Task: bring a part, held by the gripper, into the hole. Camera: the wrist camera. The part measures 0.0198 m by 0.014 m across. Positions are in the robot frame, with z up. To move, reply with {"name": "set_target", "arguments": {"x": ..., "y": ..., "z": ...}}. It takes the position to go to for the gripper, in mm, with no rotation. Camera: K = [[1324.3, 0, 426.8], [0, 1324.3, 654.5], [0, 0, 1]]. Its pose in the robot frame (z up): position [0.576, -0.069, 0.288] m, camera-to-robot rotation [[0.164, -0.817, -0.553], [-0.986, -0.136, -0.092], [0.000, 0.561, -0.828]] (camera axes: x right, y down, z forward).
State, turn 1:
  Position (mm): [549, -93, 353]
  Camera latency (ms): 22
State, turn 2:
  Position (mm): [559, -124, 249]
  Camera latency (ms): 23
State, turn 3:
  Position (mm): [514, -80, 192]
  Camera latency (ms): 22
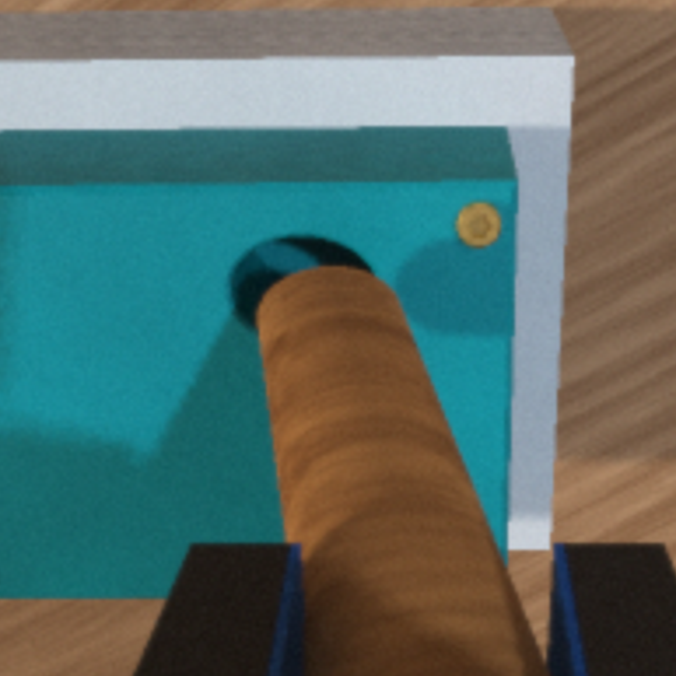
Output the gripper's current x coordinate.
514 mm

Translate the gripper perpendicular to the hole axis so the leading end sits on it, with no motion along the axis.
{"name": "set_target", "arguments": {"x": 512, "y": -76, "z": 192}}
